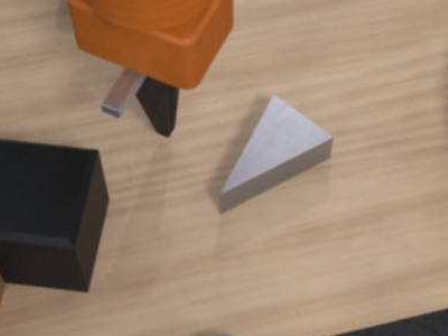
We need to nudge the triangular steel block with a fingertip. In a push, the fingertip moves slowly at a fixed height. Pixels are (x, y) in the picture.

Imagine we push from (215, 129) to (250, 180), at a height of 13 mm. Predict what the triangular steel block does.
It slides, and turns counterclockwise by about 25° (seen from above).
